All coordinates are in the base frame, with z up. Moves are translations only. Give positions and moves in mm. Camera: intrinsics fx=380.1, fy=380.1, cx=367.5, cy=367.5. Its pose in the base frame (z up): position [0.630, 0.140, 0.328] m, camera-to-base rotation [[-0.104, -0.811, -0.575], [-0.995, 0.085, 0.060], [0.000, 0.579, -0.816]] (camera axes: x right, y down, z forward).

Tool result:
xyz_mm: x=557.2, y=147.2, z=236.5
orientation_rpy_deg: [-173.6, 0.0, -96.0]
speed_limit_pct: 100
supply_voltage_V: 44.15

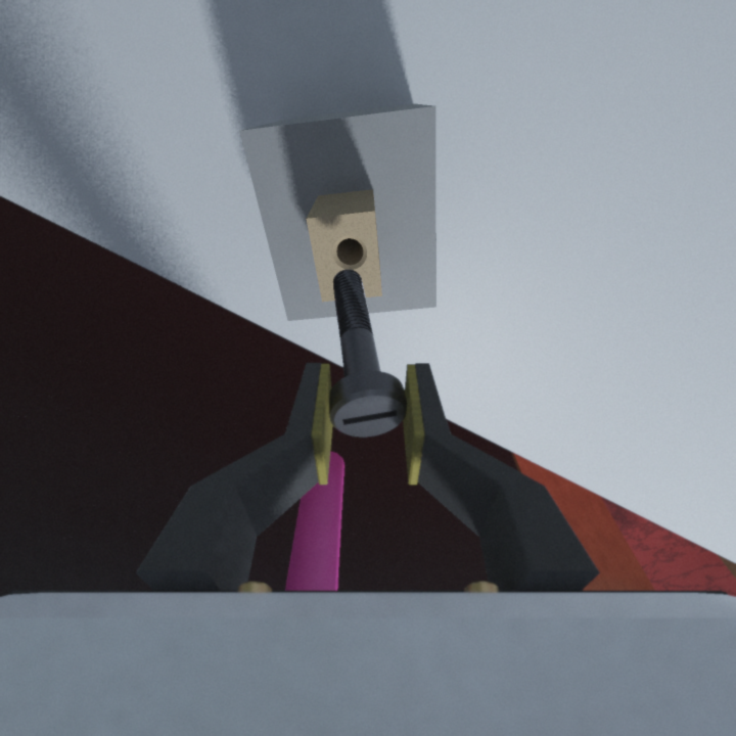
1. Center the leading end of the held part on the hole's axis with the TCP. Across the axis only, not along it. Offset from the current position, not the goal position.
x=2.4, y=-0.3, z=0.0
